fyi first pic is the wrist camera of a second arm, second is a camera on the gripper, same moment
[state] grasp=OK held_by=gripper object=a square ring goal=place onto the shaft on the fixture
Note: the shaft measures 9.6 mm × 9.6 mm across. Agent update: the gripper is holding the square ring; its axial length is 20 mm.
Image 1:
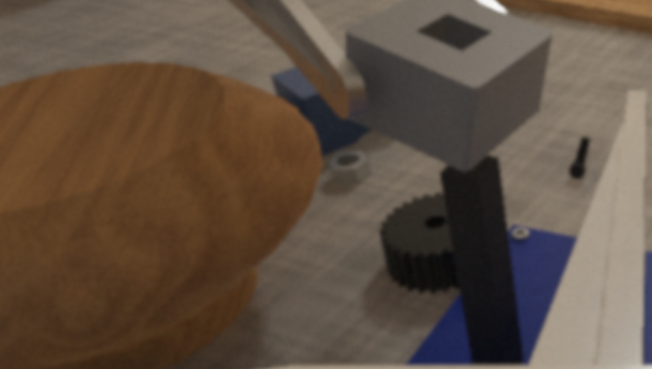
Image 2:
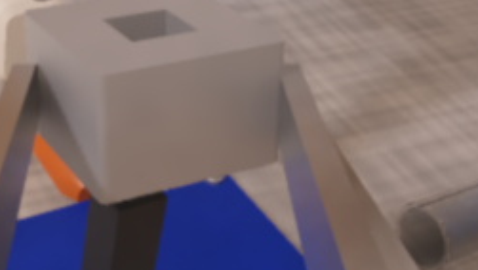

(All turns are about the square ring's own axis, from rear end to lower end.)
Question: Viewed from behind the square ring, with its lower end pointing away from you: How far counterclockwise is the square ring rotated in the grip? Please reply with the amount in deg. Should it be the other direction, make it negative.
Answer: 26
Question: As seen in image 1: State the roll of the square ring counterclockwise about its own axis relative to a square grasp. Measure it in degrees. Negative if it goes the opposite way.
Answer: 26
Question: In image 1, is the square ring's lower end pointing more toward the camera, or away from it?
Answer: away
